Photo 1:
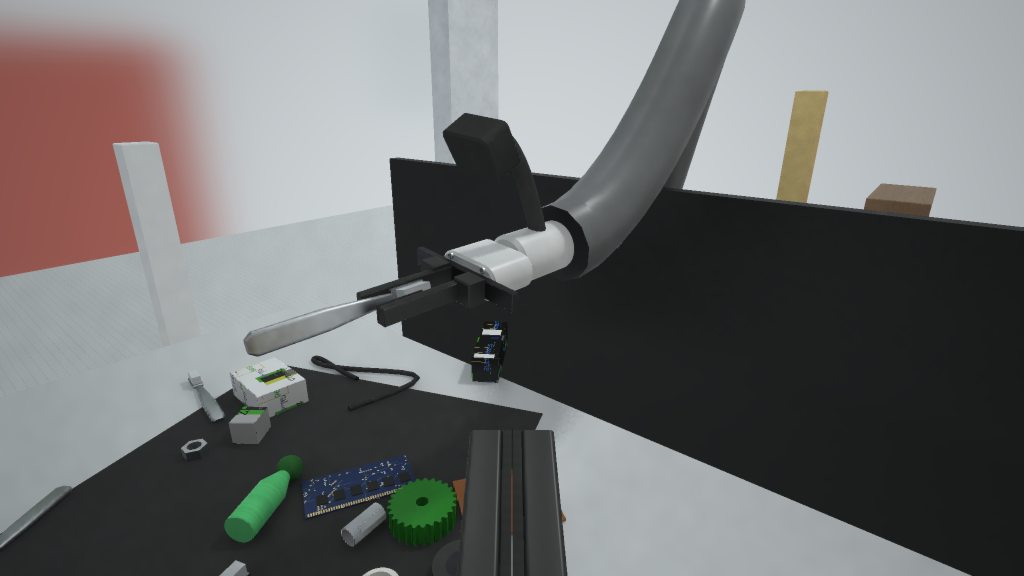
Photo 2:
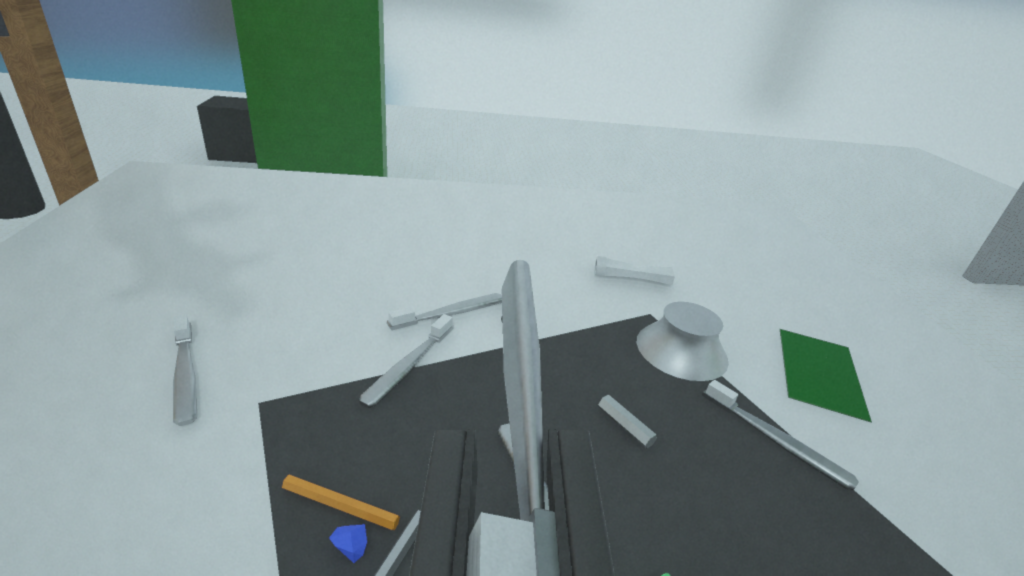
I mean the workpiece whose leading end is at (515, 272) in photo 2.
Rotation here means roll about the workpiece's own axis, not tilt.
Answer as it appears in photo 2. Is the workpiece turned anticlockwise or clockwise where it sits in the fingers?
Clockwise
